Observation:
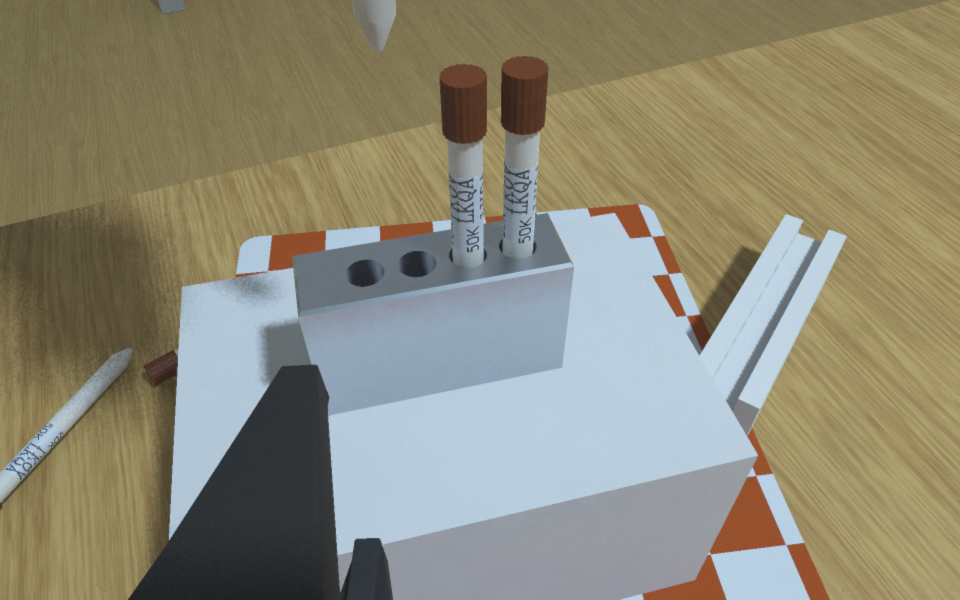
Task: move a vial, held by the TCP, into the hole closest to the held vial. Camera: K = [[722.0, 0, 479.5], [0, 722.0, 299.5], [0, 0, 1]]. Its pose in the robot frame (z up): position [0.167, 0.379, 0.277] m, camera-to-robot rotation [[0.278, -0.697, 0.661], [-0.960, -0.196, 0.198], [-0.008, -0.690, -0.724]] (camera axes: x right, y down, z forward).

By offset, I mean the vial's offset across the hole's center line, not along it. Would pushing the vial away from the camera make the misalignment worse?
No
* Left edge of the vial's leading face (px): [372, 49]
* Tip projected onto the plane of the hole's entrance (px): [403, 268]

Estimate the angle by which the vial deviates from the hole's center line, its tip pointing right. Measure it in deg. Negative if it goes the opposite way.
-2

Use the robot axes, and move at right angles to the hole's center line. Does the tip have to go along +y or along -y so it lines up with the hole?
-y

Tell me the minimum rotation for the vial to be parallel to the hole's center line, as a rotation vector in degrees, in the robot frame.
[-1, -3, 0]
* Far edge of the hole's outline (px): [415, 250]
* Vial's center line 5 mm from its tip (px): [376, 26]

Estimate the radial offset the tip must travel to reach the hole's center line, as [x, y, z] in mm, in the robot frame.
[2.8, -3.0, 0.0]

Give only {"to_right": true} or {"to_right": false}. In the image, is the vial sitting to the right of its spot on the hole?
{"to_right": false}
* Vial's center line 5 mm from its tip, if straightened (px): [375, 27]
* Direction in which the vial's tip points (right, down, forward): [-0.02, 0.72, 0.70]
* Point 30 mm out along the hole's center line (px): [408, 177]
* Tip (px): [378, 49]
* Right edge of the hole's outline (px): [436, 261]
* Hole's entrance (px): [417, 263]
